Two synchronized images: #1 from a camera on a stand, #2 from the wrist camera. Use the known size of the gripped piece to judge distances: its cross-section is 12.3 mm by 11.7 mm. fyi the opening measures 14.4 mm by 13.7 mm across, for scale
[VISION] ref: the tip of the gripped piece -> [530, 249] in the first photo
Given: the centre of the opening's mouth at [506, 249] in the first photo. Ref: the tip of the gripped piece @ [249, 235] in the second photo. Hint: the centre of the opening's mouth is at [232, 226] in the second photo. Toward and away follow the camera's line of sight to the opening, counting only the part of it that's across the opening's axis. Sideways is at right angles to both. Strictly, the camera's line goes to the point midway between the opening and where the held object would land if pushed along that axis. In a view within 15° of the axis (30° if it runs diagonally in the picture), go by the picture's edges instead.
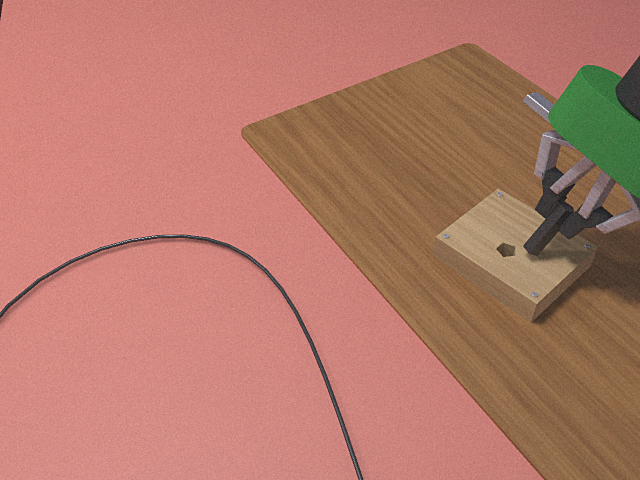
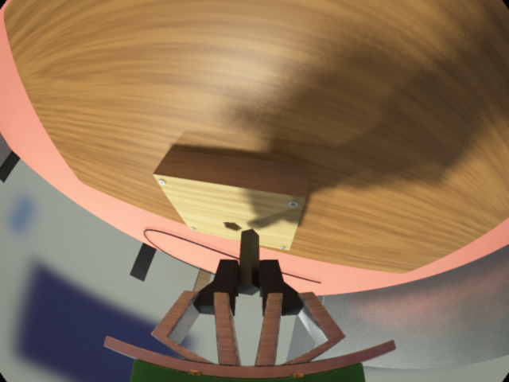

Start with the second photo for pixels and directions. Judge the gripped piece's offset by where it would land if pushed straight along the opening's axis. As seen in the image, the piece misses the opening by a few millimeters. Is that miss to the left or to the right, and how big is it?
To the right, 13 mm
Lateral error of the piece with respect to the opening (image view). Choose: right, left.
Right
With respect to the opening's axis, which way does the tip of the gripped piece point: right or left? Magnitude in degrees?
Left, 7 deg
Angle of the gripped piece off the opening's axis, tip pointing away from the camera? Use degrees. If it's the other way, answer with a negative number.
26
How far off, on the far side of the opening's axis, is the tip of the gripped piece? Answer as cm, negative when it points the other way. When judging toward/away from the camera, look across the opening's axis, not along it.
-0.9
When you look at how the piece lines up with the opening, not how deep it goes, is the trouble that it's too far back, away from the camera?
No
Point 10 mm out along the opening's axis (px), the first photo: [509, 240]
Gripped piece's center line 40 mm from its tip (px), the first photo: [565, 208]
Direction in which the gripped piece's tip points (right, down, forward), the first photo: [-0.42, 0.70, 0.57]
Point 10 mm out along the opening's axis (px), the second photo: [228, 239]
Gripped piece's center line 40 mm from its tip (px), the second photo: [248, 286]
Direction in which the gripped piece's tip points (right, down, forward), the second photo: [0.00, -0.50, 0.87]
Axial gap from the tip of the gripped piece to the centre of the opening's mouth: 0.6 cm
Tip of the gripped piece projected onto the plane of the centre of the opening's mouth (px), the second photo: [251, 226]
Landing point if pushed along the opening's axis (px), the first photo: [528, 256]
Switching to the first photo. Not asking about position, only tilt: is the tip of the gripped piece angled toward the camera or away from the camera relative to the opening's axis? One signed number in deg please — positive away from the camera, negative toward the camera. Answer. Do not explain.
-16
